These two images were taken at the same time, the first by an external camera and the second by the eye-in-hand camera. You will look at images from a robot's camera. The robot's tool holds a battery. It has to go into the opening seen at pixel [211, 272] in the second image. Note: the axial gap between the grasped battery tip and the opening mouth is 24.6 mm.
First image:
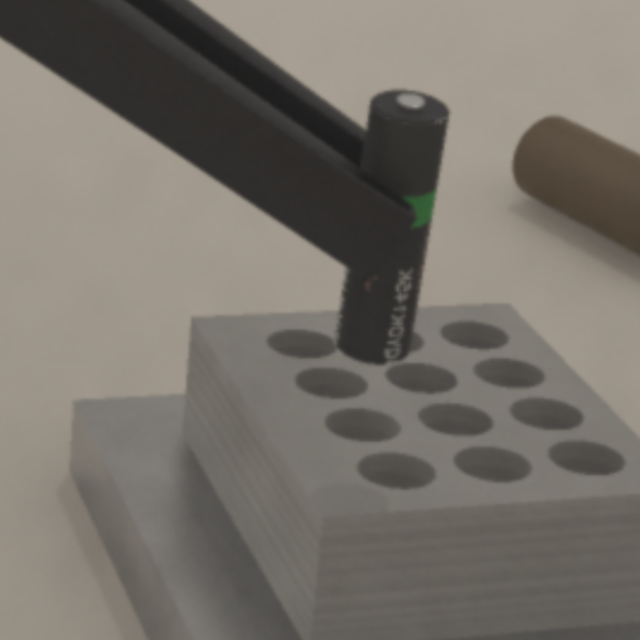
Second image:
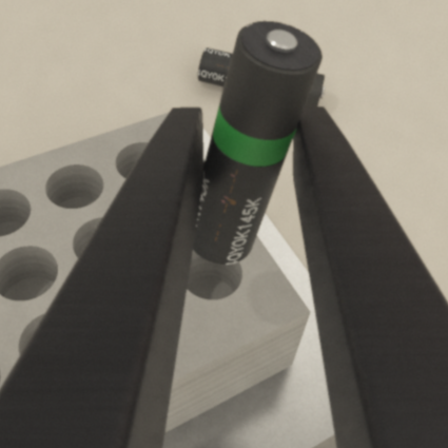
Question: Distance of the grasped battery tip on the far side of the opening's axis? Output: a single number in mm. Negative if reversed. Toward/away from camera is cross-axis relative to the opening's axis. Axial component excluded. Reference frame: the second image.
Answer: -7
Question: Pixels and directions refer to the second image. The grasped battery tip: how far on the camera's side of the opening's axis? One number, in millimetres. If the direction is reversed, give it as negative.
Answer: 7
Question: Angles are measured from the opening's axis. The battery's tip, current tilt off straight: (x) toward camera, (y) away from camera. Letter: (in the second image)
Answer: x
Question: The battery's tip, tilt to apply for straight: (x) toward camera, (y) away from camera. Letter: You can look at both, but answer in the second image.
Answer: y
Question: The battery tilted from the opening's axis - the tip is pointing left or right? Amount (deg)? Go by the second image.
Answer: Left, 6°
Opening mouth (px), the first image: [396, 470]
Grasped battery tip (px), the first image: [372, 346]
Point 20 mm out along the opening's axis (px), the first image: [407, 374]
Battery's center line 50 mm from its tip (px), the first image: [410, 105]
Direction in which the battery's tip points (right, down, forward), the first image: [-0.12, 0.89, 0.44]
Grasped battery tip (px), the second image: [219, 237]
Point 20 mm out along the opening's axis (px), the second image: [217, 223]
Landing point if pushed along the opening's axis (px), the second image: [211, 298]
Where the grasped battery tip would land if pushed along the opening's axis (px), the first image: [359, 464]
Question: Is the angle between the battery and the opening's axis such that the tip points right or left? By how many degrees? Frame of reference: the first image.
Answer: Left, 3°
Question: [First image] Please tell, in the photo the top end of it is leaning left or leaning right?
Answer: right
